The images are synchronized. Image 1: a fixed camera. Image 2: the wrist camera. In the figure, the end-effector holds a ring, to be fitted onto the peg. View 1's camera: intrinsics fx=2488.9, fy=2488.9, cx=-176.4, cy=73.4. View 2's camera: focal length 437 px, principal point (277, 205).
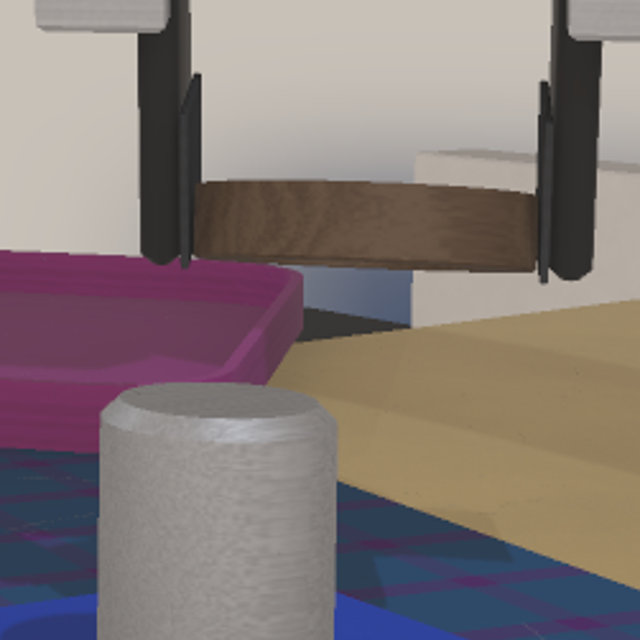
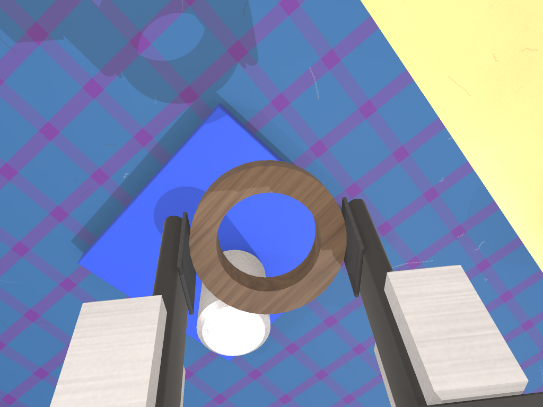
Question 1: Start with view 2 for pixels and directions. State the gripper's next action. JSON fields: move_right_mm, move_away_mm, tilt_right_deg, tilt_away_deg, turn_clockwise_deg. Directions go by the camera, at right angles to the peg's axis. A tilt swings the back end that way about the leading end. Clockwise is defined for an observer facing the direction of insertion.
{"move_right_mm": -11.4, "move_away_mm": 42.1, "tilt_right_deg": 0, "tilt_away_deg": 9, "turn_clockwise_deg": 0}
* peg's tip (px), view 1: (218, 399)
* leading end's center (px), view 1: (362, 264)
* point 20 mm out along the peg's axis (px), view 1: (221, 212)
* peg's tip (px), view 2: (233, 331)
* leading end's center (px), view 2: (267, 232)
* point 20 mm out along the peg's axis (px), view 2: (233, 377)
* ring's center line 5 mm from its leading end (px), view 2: (268, 238)
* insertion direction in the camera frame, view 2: [-0.08, -0.41, 0.91]
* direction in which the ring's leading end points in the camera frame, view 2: [-0.08, -0.26, 0.96]
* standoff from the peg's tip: 10 mm
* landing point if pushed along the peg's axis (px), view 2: (265, 217)
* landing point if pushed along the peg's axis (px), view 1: (361, 344)
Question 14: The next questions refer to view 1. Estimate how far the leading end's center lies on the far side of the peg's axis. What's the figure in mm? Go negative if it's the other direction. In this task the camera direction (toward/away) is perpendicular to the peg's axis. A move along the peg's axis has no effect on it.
41
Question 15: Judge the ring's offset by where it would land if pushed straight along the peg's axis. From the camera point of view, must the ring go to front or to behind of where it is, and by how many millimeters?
To front, 41 mm
